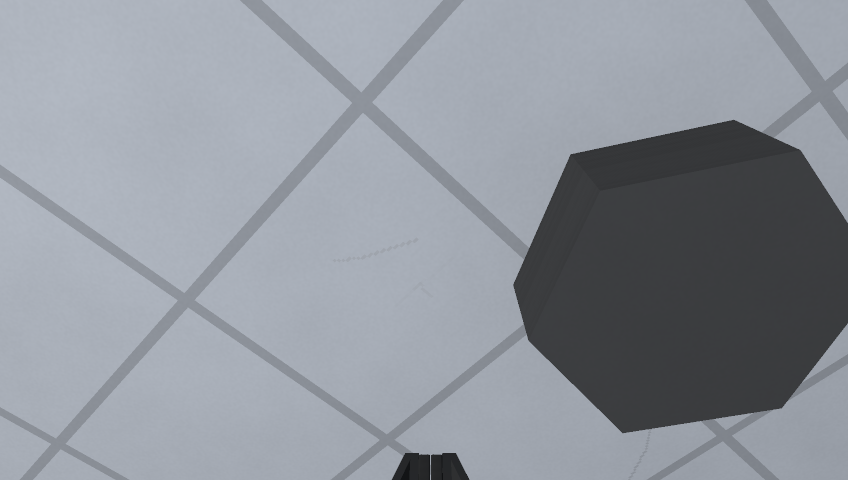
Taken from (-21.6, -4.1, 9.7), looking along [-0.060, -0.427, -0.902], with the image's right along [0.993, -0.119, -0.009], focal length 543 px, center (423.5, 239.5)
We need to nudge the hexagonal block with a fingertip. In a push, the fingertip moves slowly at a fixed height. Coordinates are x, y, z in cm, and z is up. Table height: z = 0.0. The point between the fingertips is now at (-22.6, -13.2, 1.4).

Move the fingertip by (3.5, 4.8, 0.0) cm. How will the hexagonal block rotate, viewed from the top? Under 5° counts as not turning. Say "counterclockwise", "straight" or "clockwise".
clockwise
